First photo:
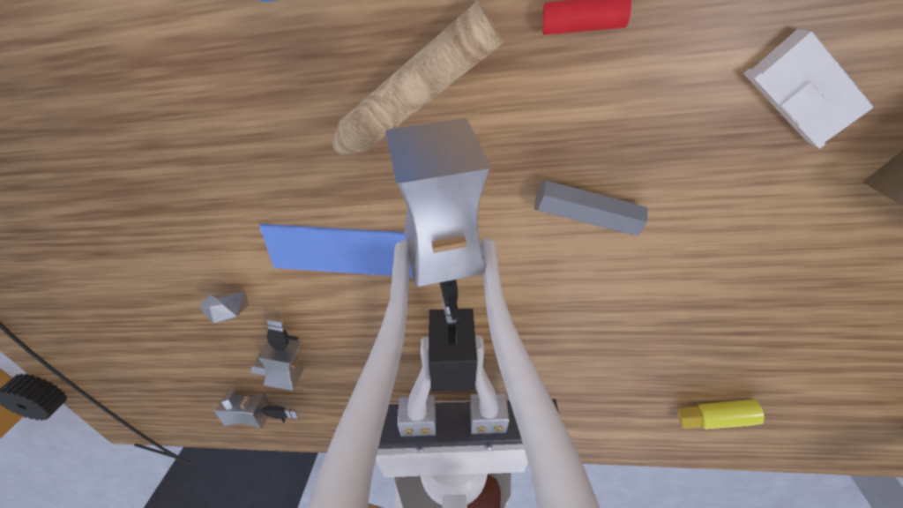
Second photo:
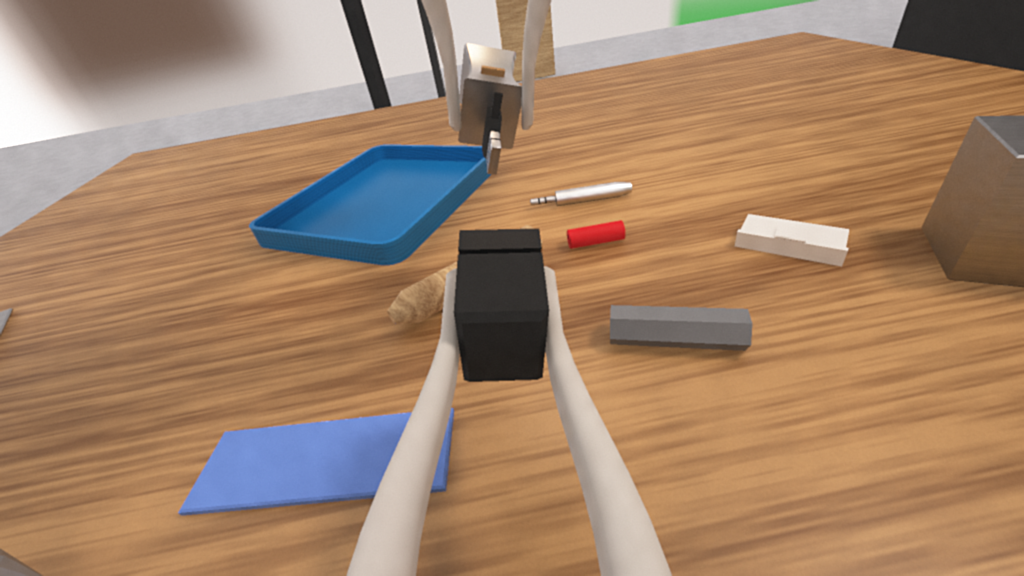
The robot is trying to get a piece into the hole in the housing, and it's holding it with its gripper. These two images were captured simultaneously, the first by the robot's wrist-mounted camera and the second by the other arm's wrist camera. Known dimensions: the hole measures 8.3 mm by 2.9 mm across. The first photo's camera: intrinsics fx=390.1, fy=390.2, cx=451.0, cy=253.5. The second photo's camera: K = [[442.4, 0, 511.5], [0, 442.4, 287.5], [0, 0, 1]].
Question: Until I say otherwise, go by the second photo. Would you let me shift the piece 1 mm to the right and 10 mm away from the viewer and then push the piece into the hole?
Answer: Not yet. Swing the piece's back end 2° to the right, pivoting on its tip. Turn it 10° clockwise, as seen from its back end. Then make that move, and guide it straight in.
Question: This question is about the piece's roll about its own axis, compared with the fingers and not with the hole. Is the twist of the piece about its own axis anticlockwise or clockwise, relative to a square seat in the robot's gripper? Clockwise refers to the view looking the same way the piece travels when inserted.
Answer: Anticlockwise
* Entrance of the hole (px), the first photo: (451, 333)
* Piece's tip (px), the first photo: (449, 311)
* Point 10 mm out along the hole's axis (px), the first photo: (451, 317)
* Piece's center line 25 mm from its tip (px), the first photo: (443, 250)
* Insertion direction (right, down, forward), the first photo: [0.01, 0.69, 0.73]
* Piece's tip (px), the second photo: (494, 161)
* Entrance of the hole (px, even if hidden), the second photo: (500, 266)
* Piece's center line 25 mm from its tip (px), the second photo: (490, 116)
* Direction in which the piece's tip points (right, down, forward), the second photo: [0.08, 0.72, -0.69]
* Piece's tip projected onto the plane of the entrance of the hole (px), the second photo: (495, 232)
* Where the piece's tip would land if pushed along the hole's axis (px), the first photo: (450, 359)
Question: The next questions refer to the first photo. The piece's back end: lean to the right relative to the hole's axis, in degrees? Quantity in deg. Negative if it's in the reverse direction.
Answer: -2
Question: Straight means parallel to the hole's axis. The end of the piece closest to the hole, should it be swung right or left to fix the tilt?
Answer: It should be swung left.
